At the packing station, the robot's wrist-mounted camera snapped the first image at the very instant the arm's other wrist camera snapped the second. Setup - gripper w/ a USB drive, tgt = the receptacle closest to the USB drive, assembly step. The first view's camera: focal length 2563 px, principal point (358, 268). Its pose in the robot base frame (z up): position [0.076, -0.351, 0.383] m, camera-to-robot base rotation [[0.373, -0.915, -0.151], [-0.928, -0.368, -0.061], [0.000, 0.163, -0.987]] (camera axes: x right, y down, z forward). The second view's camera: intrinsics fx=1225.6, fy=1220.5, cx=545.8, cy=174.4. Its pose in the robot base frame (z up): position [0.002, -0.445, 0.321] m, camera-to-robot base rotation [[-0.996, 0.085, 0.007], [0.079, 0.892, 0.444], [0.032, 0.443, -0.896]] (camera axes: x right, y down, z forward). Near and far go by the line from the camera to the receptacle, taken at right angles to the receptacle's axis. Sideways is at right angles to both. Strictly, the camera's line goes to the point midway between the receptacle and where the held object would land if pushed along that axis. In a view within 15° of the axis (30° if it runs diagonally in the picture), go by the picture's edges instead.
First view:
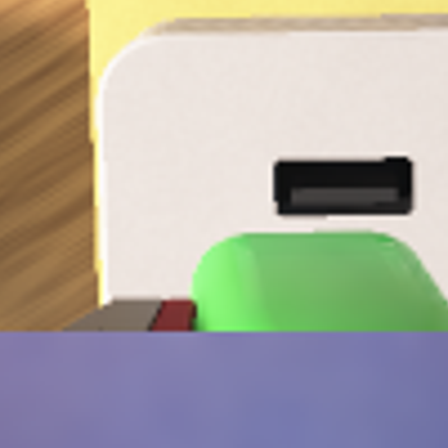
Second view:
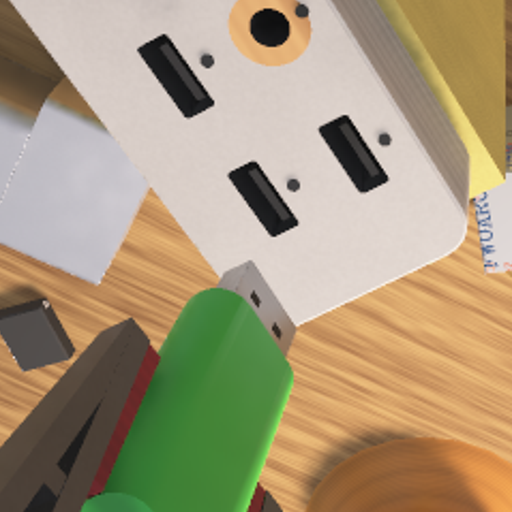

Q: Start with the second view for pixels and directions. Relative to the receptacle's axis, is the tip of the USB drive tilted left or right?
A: right
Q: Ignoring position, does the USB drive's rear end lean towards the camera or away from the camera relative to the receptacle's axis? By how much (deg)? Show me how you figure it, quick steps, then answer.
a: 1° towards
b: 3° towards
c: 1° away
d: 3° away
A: If it were straight, the USB drive would be seen about 34° from end-on
It's seen about 31° from end-on
Its rear end leans 34 - 31 = 3° towards the camera, so its tip points away from the camera
Final answer: b
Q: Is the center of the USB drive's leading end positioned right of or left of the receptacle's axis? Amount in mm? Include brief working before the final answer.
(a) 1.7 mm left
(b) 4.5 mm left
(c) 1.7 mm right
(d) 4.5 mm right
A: Tip at (261, 300), receptacle at (263, 199)
Gap along the axis ≈ 26.5 mm
Pushed straight in, it lands at (291, 209)
Its miss has a component of 29.6 px right
Scale that way ≈ 6.62 px/mm
Offset = 29.6 / 6.62 = 4.5 mm
Final answer: d
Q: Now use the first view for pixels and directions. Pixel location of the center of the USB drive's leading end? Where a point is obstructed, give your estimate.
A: (300, 265)
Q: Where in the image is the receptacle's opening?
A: (344, 187)
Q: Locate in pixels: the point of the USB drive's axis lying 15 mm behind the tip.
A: (311, 296)
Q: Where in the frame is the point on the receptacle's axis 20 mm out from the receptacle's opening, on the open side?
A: (342, 218)
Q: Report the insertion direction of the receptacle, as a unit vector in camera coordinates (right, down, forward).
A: [0.00, -0.16, 0.99]
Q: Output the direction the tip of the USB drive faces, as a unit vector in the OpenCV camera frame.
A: [-0.08, -0.16, 0.98]
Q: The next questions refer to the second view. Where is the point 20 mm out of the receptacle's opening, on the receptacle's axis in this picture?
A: (238, 265)
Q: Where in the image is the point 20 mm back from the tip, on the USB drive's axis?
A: (224, 380)
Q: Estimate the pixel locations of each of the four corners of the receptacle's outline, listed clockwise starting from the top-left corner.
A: (225, 174), (255, 159), (300, 224), (272, 238)
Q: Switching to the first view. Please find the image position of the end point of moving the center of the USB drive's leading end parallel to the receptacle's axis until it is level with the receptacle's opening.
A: (306, 218)
